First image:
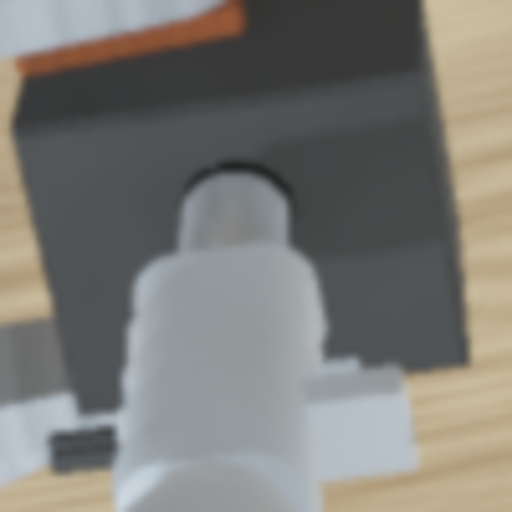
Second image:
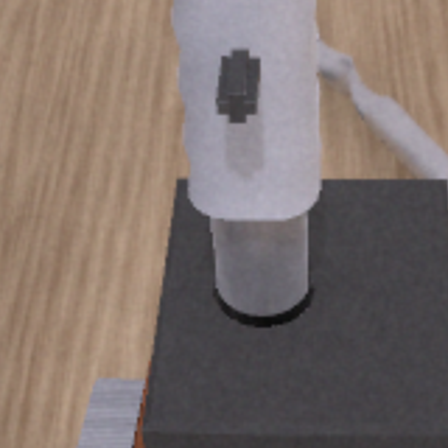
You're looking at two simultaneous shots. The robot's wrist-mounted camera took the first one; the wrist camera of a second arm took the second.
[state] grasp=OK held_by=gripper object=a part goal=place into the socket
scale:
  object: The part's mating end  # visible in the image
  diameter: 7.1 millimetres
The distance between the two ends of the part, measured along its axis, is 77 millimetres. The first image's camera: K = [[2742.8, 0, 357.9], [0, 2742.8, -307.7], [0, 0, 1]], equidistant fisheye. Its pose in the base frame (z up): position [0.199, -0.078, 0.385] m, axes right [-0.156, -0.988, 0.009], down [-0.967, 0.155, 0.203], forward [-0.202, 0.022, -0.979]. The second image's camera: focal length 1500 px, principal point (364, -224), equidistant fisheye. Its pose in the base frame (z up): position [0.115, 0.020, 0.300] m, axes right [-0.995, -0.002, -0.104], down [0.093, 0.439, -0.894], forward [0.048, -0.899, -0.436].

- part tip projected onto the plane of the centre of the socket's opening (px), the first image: (236, 212)
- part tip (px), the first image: (235, 218)
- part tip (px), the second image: (263, 284)
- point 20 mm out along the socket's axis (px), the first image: (227, 373)
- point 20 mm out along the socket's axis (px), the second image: (252, 90)
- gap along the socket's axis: 0.8 mm
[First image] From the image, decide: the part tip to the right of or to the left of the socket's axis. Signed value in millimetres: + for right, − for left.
-0.1
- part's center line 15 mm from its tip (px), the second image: (254, 137)
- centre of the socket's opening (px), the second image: (264, 290)
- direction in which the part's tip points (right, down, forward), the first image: [-0.01, -0.30, 0.95]
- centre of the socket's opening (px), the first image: (238, 212)
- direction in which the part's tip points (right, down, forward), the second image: [0.00, 0.89, 0.45]
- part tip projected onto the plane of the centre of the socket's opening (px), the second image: (263, 291)
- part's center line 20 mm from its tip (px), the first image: (225, 379)
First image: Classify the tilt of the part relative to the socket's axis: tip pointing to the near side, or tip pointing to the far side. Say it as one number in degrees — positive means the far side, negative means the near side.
+0.2
